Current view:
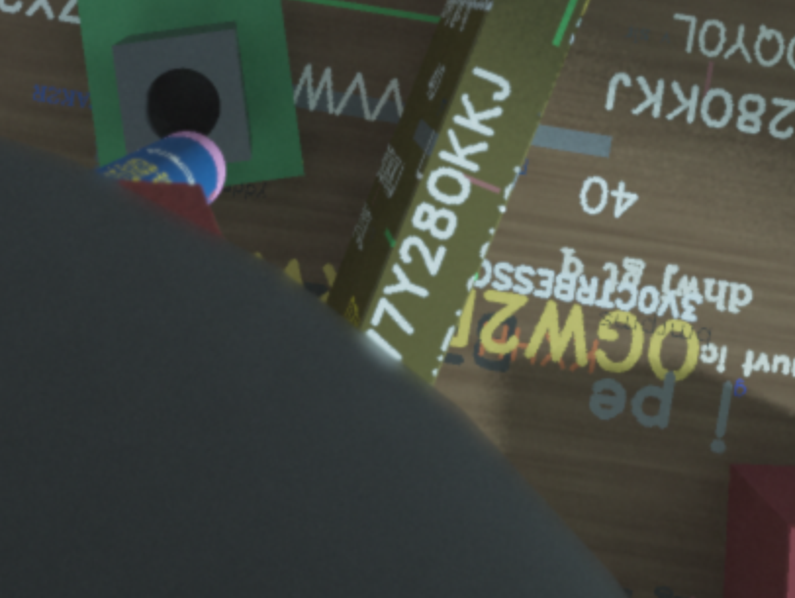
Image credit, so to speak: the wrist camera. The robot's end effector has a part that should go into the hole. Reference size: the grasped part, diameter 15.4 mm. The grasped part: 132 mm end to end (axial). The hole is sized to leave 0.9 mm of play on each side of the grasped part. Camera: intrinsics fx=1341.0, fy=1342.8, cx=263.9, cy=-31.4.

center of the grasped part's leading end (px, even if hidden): (186, 170)
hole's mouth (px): (182, 106)
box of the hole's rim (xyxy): [143, 68, 220, 145]
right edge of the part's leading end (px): (220, 170)
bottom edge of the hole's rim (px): (182, 145)
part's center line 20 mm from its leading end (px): (172, 180)
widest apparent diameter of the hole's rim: 77 px
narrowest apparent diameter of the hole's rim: 76 px
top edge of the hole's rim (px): (182, 68)
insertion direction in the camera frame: [-0.01, -0.01, 1.00]
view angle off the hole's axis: 7°
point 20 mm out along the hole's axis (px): (177, 117)
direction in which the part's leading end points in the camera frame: [0.08, 0.06, 1.00]
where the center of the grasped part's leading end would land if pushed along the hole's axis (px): (194, 145)
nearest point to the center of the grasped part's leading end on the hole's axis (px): (172, 126)
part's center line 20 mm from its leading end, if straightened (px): (181, 187)
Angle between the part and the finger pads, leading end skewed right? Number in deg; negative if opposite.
7
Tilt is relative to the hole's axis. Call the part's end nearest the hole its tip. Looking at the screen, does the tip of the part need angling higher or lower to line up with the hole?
Higher
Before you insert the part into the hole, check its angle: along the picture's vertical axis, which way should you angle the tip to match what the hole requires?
Up
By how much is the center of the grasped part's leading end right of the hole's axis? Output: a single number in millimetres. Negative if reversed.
2.8
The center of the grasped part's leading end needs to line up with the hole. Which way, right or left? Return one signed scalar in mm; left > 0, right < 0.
2.8
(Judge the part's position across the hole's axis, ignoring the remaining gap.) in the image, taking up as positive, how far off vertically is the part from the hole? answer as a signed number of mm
-8.7 mm
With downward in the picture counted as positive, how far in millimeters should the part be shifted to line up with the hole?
-8.7 mm
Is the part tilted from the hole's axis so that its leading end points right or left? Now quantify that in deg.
right, 5°
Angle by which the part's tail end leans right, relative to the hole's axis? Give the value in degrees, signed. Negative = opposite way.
-5
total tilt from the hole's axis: 6°
